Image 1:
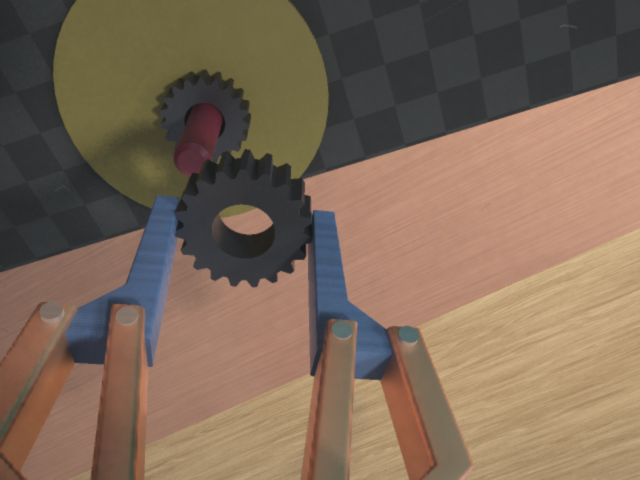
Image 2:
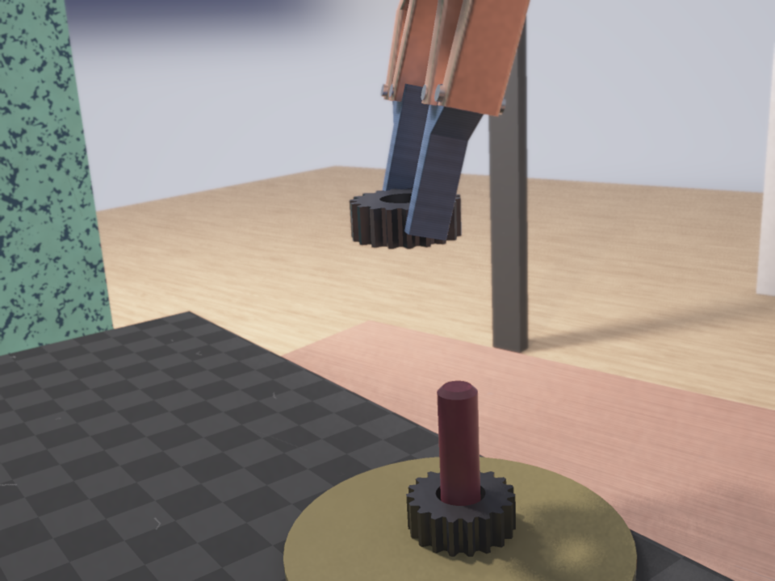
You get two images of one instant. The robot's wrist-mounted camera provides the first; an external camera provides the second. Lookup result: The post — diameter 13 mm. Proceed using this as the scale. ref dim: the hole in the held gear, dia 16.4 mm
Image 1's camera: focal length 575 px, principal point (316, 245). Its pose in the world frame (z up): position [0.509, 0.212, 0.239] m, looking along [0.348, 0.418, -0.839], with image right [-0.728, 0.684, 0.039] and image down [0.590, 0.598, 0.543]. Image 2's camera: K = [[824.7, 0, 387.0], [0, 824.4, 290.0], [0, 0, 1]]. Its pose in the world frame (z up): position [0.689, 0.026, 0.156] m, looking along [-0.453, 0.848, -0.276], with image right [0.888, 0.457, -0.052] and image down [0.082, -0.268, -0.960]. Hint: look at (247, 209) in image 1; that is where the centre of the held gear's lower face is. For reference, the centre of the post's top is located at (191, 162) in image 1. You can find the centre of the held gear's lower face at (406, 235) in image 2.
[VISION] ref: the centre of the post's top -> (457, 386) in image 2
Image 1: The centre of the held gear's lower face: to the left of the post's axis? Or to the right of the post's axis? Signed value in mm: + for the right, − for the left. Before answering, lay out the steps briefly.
Leading end at (247, 209), post at (191, 162)
Gap along the axis ≈ 45.3 mm
Pushed straight on, it lands at (255, 144)
Its miss has a component of 58.5 px to the right
Scale that way ≈ 2.96 px/mm
Offset = 58.5 / 2.96 = 19.8 mm
Answer: +19.8

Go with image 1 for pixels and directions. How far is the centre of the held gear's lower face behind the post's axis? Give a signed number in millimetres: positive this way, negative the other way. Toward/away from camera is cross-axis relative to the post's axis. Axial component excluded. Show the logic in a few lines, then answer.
Image 1: leading end at (247, 209), post at (191, 162)
Image 2: leading end at (406, 235), post at (457, 386)
Let g be the gap along the axis, d the offset away from image 1's camera, and s the offset to the right in image 1
s ≈ 19.8 mm
In image 1 it looks 7.0 mm out along the axis: 0.44 g + 0.89 d - 0.1 s = 7.0
In image 2 it looks 48.8 mm out along the axis: 0.92 g + 0.04 d + 0.39 s = 48.8
Solving: g = 45.2 mm, d = -12.2 mm
Answer: -12.2

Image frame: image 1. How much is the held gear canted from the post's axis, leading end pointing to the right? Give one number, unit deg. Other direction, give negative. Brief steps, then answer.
Leading end at (247, 209)
10 mm back along its center line: (244, 227)
If it were straight, that would be at (245, 227)
The difference has a component of 0.9 px to the left
At about 3.84 px/mm, that's 0.9 / 3.84 = 0.2 mm
Its rear end leans asin(0.2 / 10) = 1° that way, so its leading end points to the right
Answer: +1

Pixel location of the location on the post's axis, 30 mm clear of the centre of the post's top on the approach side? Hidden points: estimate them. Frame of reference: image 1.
(177, 204)

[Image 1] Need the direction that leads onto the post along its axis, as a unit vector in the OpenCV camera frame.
[-0.04, -0.54, 0.84]

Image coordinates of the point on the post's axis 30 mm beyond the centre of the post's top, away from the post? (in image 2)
(454, 295)

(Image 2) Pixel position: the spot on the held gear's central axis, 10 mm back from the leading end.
(405, 204)

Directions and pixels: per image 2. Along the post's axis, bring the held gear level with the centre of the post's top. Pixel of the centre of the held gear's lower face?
(412, 366)

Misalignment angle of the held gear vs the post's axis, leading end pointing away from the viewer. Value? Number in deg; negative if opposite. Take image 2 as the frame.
+1
